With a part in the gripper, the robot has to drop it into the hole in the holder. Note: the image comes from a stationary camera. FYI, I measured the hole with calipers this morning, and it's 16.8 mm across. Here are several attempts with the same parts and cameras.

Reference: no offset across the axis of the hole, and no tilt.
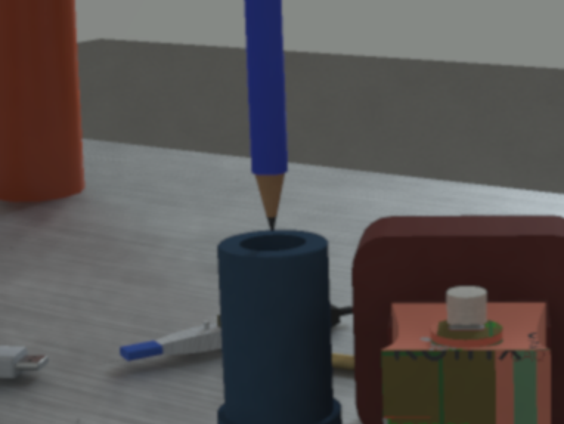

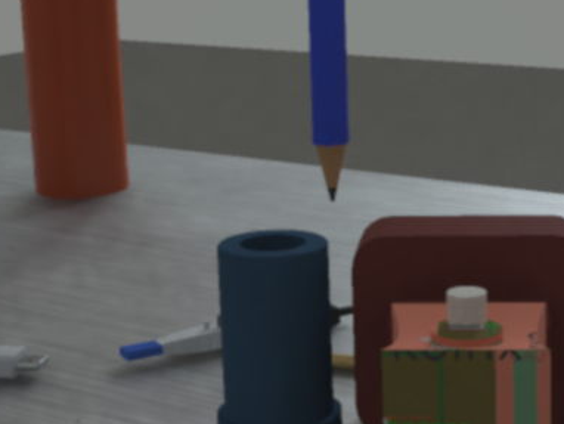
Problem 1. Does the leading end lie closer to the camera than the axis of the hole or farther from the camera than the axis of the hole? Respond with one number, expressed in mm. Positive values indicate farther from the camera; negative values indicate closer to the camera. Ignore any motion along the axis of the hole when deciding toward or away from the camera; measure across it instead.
2.7
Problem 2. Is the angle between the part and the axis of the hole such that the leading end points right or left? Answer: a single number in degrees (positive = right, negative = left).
-0.2
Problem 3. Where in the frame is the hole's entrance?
(272, 242)
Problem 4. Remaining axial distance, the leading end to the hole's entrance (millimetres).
9.4 mm

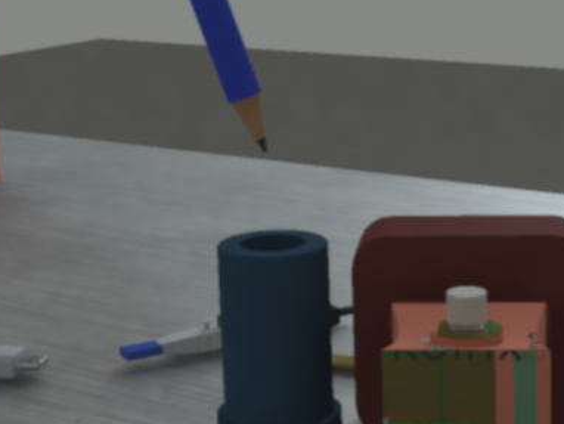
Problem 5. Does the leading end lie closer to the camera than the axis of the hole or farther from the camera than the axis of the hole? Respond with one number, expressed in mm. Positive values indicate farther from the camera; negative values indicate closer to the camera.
14.5
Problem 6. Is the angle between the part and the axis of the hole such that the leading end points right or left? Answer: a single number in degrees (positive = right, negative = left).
17.9
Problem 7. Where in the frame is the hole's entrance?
(272, 242)
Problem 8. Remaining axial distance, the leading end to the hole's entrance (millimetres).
20.2 mm

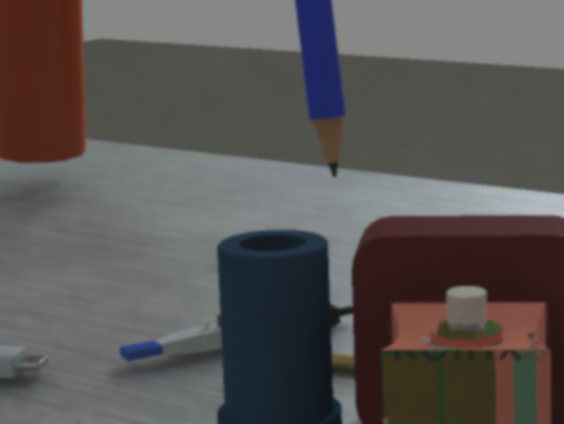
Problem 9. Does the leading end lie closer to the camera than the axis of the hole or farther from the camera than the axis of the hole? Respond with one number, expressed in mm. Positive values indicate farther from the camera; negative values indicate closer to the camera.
1.4
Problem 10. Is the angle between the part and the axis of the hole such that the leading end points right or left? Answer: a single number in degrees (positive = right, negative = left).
4.9
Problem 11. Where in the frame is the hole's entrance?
(272, 242)
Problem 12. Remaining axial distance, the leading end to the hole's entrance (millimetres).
15.8 mm

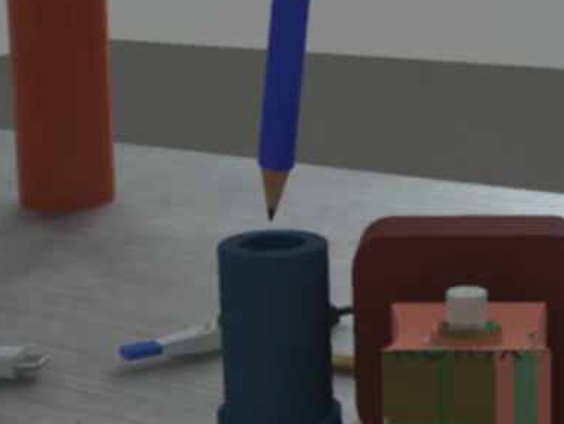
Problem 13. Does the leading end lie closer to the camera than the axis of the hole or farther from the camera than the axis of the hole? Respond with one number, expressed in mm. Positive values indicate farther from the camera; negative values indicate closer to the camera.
1.4
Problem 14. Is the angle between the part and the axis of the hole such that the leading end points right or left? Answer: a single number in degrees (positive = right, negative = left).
-6.9
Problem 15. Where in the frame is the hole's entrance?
(272, 242)
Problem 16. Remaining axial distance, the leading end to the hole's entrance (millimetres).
5.3 mm

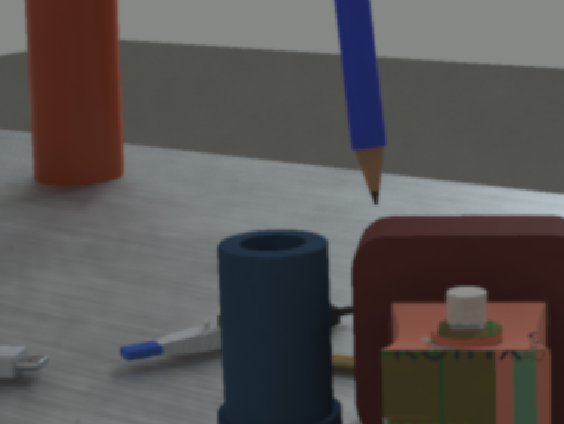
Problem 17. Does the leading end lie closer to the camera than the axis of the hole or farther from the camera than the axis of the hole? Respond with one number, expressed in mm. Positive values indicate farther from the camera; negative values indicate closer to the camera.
11.7
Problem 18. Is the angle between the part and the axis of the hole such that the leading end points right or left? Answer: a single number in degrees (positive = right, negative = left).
4.9
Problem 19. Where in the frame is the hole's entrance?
(272, 242)
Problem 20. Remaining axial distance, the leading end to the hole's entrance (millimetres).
5.9 mm

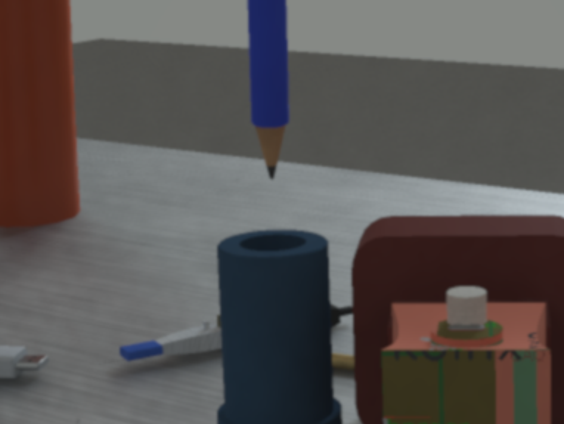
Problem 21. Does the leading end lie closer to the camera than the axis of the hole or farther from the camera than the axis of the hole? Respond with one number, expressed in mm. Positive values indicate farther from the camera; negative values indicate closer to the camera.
-6.0
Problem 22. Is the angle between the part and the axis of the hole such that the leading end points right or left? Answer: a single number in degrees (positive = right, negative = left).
-0.7
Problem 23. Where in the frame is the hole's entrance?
(272, 242)
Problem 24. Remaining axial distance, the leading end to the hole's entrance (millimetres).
17.6 mm
